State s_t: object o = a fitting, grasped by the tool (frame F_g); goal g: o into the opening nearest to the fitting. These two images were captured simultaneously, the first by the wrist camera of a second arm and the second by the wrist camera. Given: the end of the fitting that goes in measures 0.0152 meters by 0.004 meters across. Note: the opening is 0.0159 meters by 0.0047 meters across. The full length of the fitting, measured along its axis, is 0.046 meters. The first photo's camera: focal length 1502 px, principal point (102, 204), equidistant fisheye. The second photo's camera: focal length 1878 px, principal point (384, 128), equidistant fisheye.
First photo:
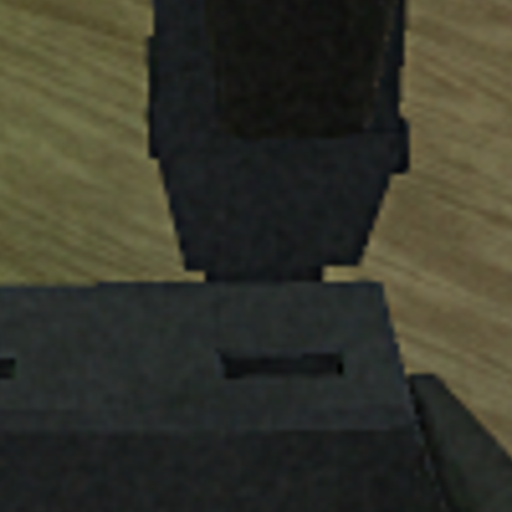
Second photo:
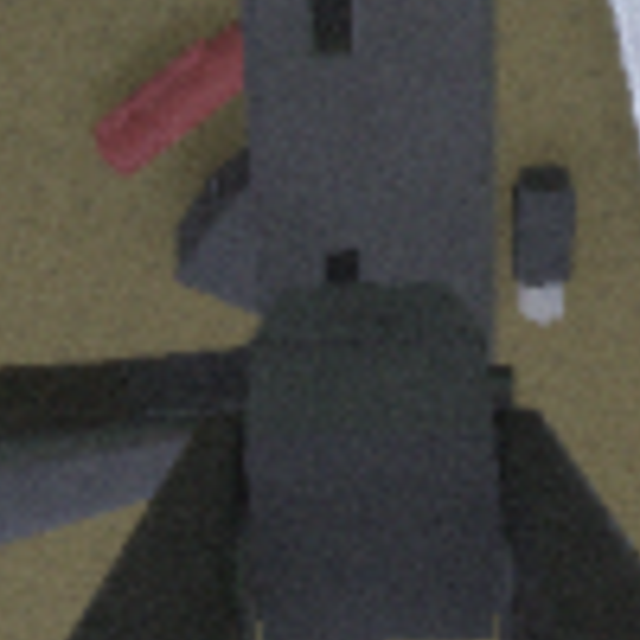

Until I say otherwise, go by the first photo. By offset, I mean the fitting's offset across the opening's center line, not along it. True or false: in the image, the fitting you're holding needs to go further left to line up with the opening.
False
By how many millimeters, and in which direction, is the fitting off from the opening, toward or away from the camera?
3 mm away from the camera
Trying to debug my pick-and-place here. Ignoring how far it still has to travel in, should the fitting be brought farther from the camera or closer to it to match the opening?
Closer
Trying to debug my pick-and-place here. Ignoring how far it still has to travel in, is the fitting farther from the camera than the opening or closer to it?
Farther
